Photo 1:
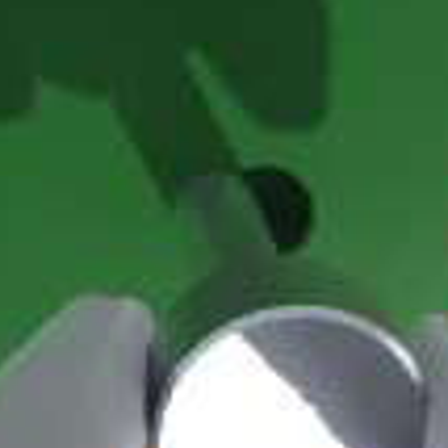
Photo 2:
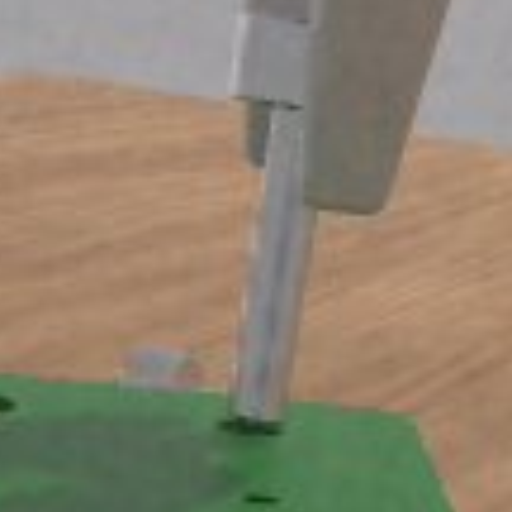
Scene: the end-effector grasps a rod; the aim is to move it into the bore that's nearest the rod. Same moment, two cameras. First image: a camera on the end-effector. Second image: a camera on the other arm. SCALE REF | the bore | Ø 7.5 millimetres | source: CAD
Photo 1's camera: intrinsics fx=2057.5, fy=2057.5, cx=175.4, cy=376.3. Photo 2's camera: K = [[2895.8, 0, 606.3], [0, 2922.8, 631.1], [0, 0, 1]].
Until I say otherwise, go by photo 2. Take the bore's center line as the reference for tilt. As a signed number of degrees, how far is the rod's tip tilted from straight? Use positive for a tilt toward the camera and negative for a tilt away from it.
+7°
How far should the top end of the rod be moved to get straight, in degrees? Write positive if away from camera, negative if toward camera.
-7°
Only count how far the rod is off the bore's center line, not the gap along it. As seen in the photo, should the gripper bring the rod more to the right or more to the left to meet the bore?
It should bring it more to the left.
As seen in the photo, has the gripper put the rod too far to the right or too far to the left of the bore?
It has put it too far to the right.
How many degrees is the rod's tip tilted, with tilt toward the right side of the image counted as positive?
-3°
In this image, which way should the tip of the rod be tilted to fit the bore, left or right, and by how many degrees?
Right, 3 degrees
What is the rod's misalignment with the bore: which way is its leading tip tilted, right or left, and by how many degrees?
Left, 3 degrees
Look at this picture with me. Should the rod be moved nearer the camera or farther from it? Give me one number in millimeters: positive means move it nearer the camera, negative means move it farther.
-3.9 mm
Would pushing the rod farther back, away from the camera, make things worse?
No
